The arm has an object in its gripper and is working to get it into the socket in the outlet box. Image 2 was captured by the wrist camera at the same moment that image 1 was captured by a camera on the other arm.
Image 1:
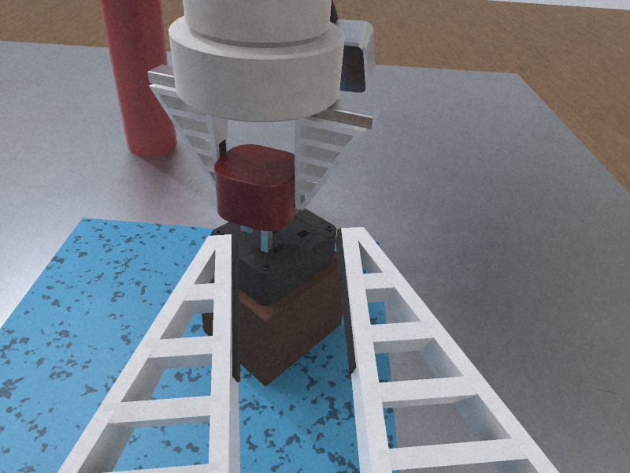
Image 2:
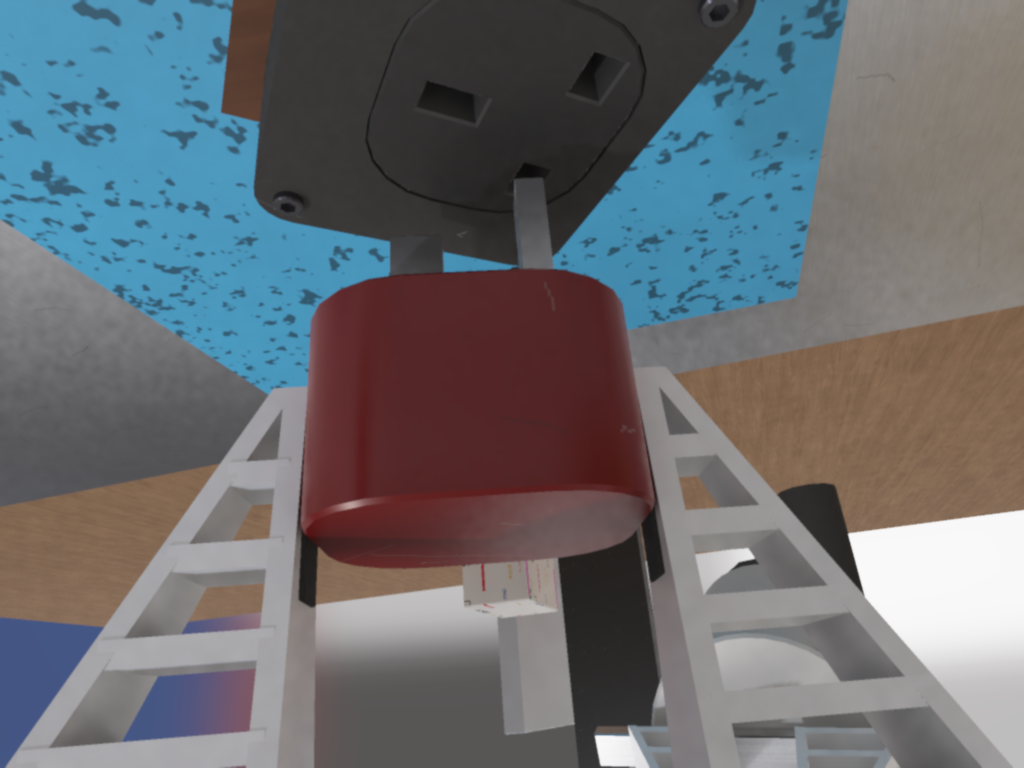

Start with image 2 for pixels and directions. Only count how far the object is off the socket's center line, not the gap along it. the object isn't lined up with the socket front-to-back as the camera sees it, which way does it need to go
forward, toward the camera
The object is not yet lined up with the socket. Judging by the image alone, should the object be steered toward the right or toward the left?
Toward the right
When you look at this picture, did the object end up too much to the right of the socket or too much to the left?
left
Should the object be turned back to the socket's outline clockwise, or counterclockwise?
clockwise
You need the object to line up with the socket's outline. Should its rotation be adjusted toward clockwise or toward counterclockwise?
It should be adjusted toward clockwise.
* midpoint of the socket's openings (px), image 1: (279, 233)
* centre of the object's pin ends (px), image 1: (259, 233)
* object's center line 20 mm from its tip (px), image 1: (259, 205)
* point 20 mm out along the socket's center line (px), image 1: (280, 207)
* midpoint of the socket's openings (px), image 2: (501, 118)
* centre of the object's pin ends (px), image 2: (464, 239)
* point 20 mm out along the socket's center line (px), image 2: (512, 232)
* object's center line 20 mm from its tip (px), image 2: (471, 351)
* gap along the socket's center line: 9.1 mm
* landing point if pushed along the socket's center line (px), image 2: (461, 193)
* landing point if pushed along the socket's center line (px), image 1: (259, 245)
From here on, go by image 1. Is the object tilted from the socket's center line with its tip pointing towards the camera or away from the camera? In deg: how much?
0°
